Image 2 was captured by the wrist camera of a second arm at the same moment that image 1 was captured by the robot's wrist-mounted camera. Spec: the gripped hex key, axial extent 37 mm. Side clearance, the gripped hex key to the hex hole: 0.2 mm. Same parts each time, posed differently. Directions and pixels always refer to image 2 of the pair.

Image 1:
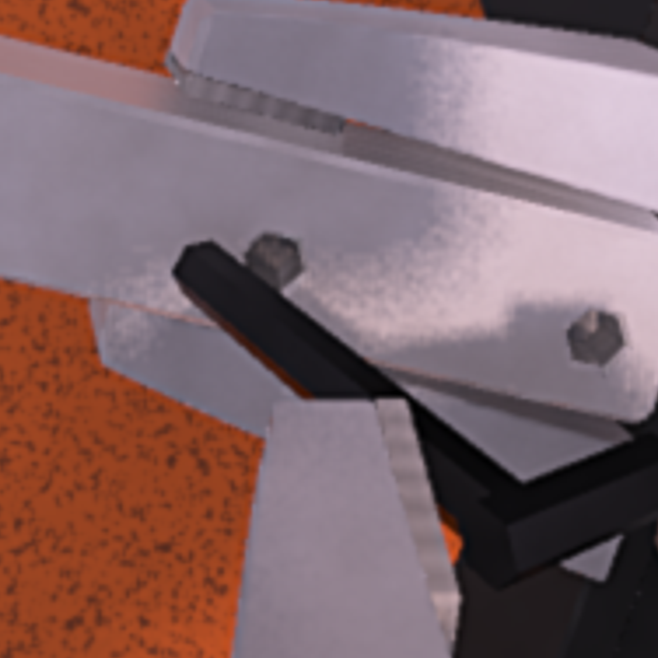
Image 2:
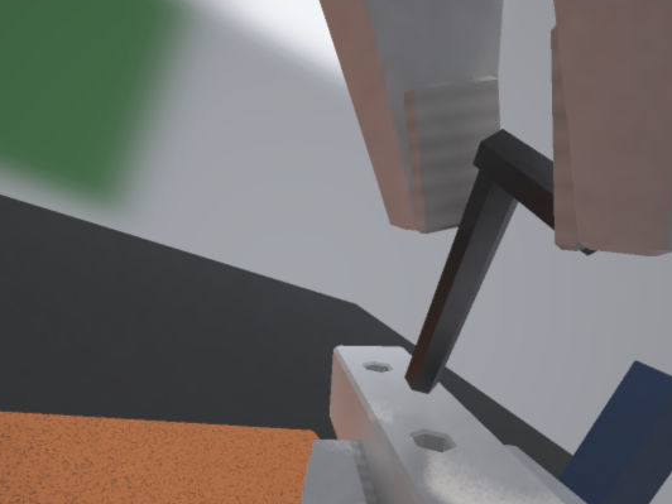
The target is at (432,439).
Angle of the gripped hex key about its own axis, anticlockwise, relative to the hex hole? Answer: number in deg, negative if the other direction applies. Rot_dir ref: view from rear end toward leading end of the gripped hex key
13

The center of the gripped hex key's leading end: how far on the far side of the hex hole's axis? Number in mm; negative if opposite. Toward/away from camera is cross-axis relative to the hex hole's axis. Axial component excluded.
6.4
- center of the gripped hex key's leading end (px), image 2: (420,382)
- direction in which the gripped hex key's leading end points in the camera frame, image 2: [-0.06, 0.75, 0.66]

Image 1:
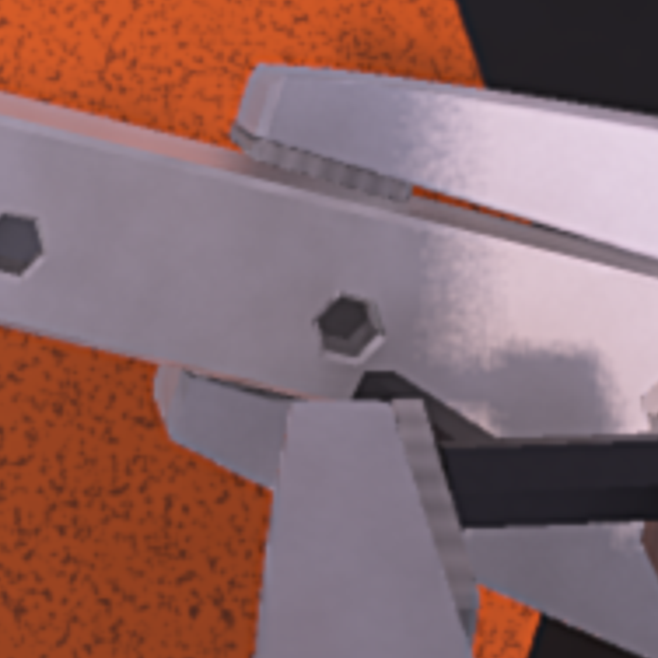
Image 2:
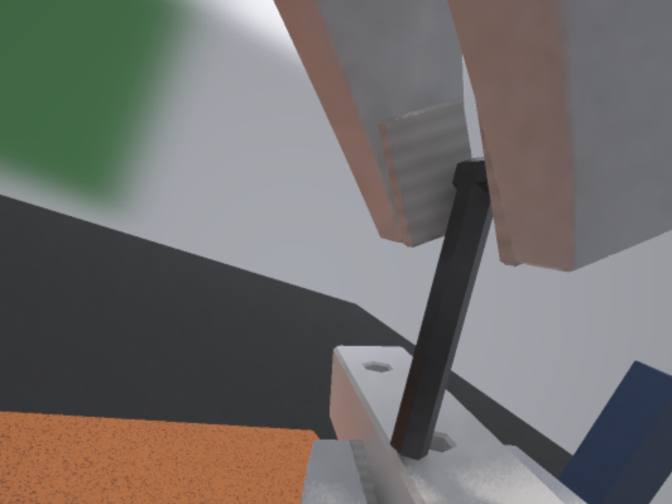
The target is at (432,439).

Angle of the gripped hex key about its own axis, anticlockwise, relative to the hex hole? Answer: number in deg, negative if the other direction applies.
15

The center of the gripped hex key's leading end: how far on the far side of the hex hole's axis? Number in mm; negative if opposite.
-5.3
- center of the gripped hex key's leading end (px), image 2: (408,451)
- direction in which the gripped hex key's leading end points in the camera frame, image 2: [-0.22, 0.97, 0.12]

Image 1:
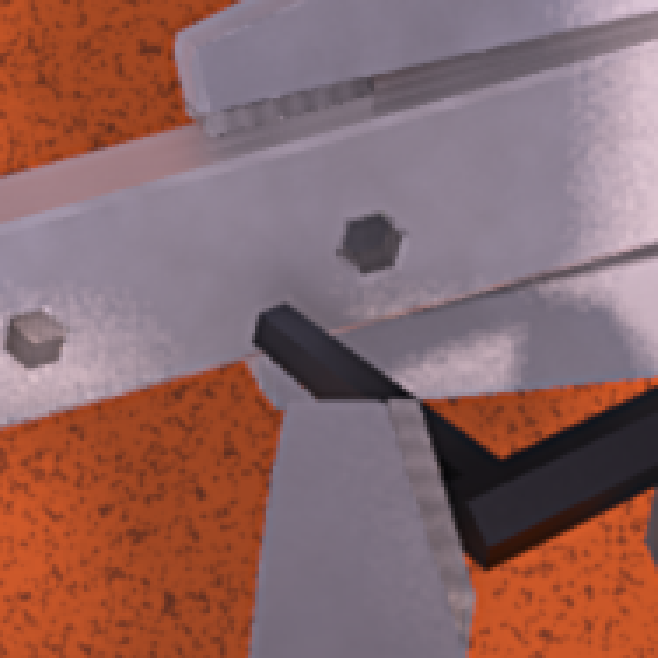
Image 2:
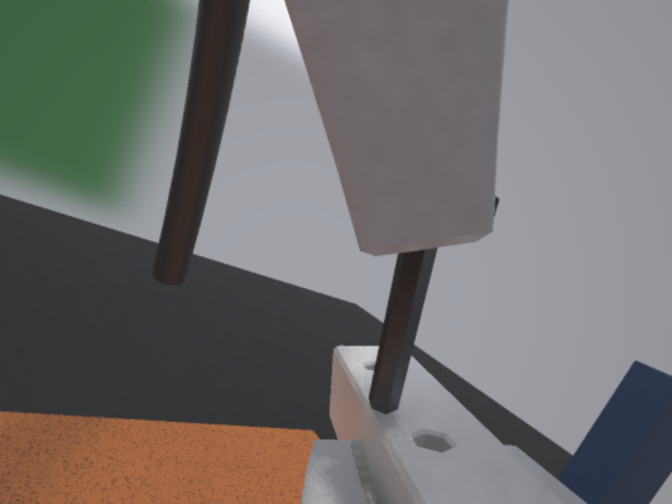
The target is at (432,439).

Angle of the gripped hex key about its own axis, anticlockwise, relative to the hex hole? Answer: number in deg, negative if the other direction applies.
0

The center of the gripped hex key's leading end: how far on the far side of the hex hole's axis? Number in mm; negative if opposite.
7.0
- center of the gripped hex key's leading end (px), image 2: (382,405)
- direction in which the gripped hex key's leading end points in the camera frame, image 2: [-0.08, 0.89, 0.45]

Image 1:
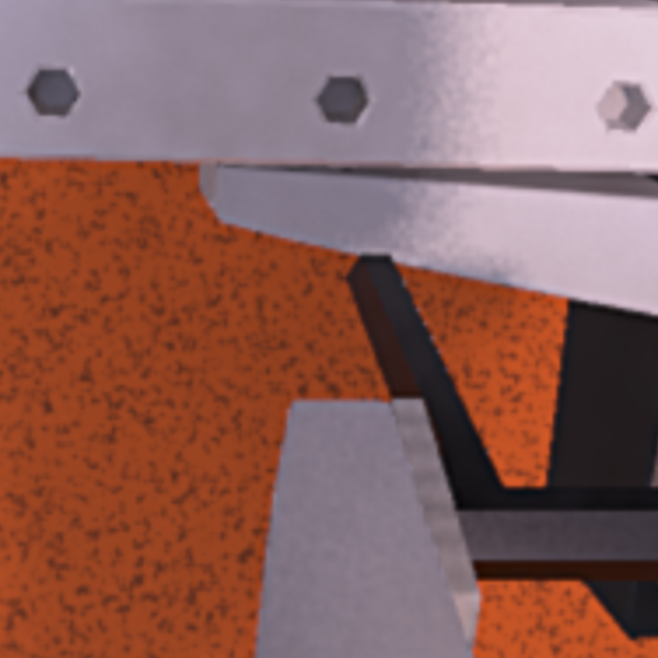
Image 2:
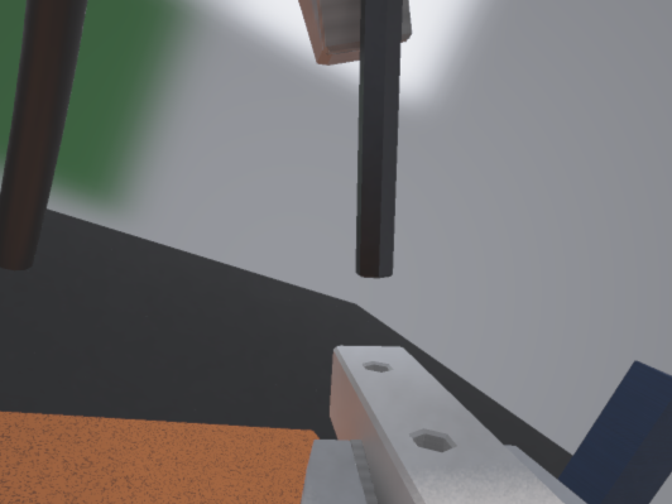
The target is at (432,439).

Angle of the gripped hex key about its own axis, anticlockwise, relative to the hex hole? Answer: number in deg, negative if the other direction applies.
0

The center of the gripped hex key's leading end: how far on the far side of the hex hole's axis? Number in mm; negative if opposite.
-3.0
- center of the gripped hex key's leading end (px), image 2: (373,275)
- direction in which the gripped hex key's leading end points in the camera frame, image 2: [0.01, 0.98, 0.20]
